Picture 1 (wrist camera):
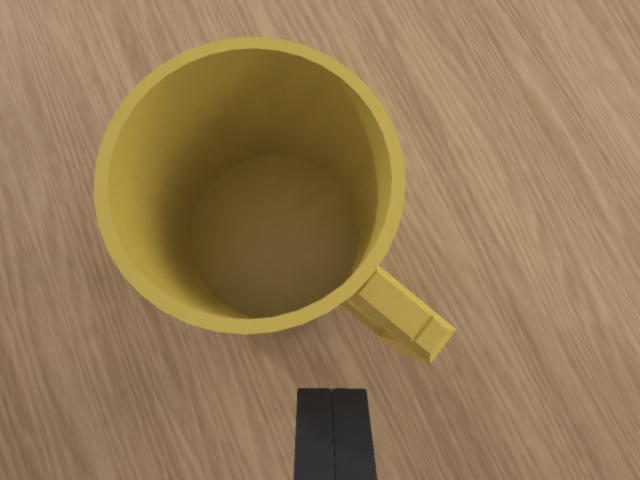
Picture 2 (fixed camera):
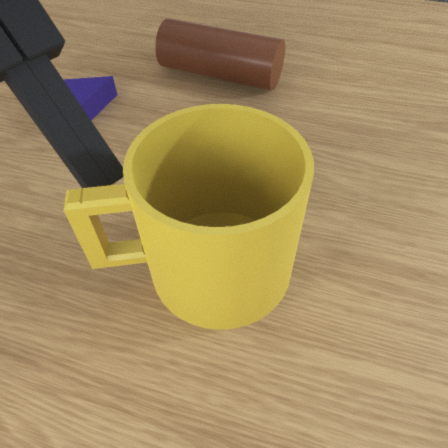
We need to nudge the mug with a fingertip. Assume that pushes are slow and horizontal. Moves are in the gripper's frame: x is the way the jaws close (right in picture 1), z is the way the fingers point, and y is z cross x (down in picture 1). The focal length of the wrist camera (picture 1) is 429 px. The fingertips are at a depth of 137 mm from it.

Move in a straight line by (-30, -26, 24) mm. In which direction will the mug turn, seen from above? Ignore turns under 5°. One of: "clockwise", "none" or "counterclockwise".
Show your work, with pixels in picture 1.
The push goes from (331, 395) to (241, 284).
In picture 1, it goes mostly up.
The center of mass is at (280, 228). Projected to the push's height, it's at (279, 224).
The push's line passes left of the center of mass.
Pushing up, left of the center of mass, turns it clockwise.
Answer: clockwise

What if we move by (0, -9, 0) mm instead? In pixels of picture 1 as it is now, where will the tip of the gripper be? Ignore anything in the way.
(332, 375)

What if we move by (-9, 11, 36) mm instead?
(306, 338)
